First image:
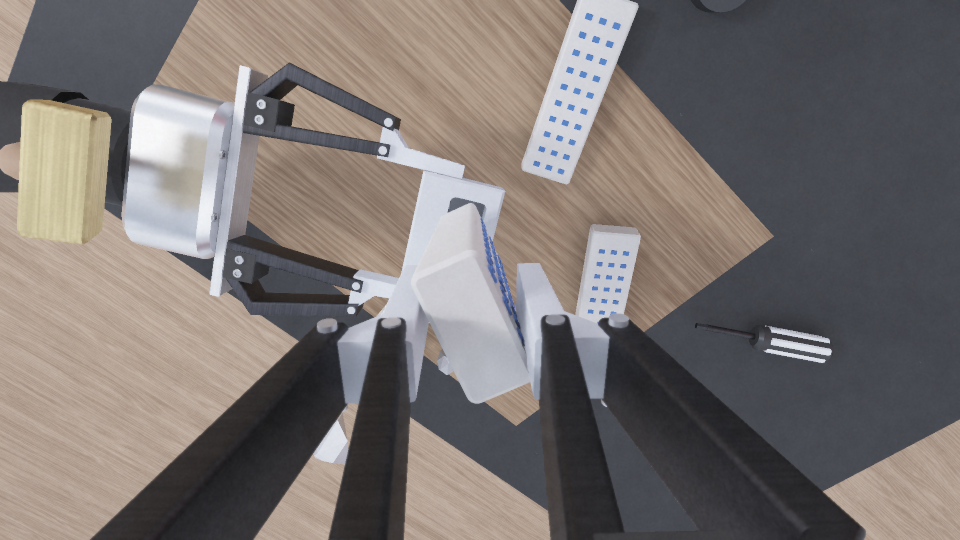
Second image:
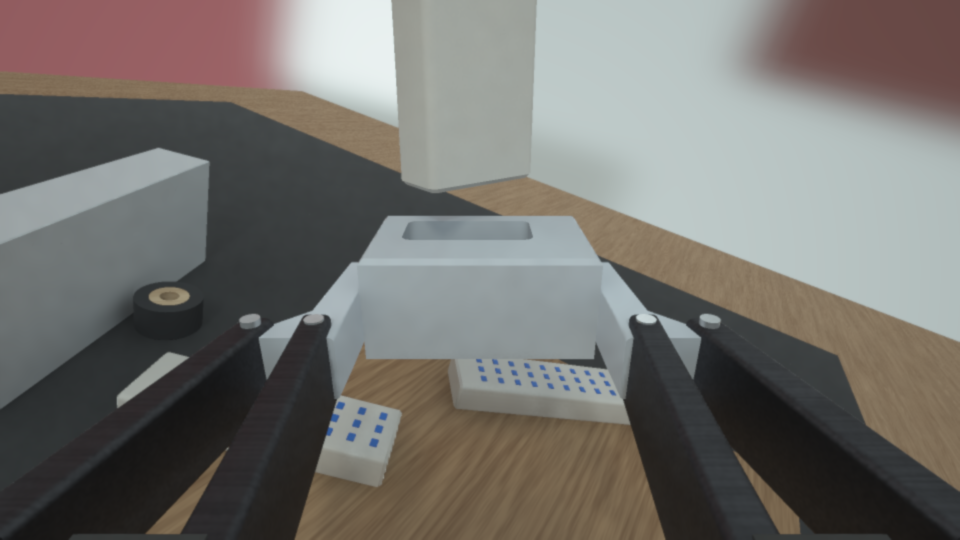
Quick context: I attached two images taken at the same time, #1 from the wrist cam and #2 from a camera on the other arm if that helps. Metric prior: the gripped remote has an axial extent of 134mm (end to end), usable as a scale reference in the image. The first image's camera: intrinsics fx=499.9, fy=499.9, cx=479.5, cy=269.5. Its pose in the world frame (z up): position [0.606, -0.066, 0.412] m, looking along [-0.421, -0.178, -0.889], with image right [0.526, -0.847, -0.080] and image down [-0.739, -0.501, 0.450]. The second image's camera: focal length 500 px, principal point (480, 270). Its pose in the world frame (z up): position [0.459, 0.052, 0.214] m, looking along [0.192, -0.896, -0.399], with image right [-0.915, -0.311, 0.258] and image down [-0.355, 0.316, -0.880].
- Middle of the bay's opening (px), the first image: (460, 236)
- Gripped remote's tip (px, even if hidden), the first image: (472, 244)
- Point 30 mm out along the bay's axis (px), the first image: (459, 246)
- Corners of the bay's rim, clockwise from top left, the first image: (451, 195), (487, 204), (470, 276), (434, 267)
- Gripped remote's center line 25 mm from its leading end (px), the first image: (472, 253)
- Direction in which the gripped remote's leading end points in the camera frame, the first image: [-0.02, -0.22, 0.97]
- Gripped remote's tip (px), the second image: (468, 180)
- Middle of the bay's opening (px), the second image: (468, 229)
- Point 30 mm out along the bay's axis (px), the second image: (467, 135)
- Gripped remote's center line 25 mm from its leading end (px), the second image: (467, 99)
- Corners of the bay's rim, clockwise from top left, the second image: (409, 220), (528, 220), (534, 239), (400, 239)
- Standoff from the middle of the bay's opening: 14.8 mm
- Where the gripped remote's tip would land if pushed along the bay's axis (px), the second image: (468, 223)
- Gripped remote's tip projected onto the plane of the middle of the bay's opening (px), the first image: (472, 239)

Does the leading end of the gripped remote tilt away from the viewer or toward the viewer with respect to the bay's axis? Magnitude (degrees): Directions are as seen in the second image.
0.0 degrees

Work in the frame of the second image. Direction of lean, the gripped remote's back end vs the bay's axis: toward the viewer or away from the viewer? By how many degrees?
0.0 degrees

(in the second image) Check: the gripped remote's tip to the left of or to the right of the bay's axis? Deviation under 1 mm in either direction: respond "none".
none

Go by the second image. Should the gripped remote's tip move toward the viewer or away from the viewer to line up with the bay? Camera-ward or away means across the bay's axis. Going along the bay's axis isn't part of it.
Toward

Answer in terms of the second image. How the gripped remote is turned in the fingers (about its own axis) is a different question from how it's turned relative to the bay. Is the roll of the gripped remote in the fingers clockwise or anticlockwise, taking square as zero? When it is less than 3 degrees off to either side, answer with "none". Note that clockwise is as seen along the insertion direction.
Anticlockwise

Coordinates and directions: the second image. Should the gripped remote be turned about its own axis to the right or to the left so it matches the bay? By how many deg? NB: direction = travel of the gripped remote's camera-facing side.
38.1 degrees left

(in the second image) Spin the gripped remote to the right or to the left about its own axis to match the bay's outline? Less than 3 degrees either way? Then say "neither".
Left

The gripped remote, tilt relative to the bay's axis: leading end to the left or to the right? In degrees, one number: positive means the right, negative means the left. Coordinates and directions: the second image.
0.0
